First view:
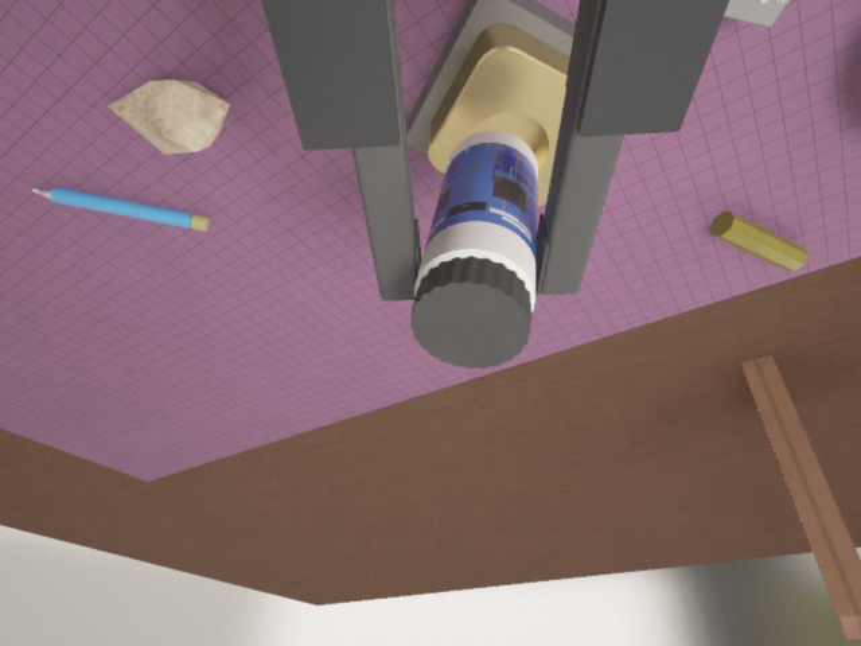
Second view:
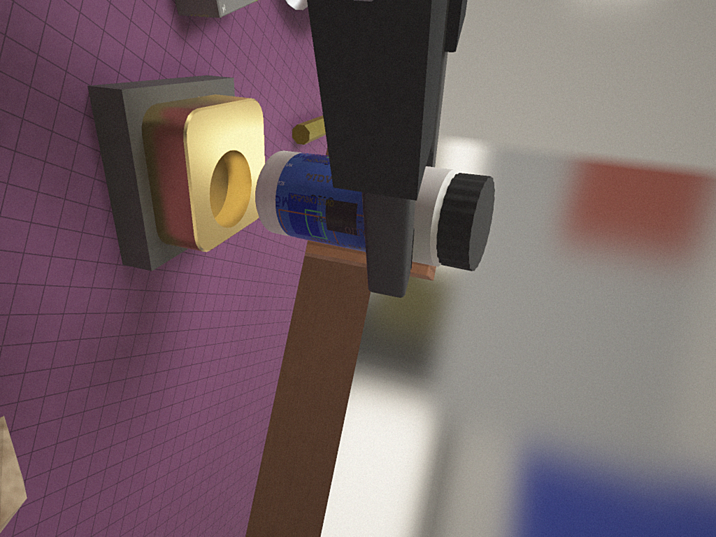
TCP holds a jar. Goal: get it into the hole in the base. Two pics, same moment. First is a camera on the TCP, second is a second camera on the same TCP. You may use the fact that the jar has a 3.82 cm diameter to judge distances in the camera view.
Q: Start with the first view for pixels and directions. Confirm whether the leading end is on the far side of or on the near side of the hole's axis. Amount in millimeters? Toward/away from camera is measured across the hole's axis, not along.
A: Near side, 14.7 mm
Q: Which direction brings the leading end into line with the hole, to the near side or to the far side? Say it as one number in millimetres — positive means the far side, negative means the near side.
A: 14.7
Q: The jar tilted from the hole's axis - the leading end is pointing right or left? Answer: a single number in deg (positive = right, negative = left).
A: 6
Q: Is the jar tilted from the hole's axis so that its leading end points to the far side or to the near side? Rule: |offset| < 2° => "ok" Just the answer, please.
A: Far side
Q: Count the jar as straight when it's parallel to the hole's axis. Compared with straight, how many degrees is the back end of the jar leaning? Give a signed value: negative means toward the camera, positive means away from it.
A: -9°
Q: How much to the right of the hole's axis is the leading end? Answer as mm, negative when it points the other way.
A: -6.9
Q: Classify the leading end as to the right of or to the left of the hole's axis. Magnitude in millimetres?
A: Left, 6.9 mm
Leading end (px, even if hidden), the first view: (492, 172)
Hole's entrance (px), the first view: (506, 151)
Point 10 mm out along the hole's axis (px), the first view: (507, 164)
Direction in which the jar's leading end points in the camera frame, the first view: [0.16, -0.70, 0.70]
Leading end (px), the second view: (278, 192)
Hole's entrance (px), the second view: (232, 189)
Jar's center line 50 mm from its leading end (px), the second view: (375, 207)
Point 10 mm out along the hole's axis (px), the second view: (249, 192)
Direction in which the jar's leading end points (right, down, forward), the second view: [-0.89, -0.20, 0.42]
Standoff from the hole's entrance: 33.8 mm
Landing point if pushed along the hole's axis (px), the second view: (215, 182)
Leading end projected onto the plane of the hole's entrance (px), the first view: (488, 126)
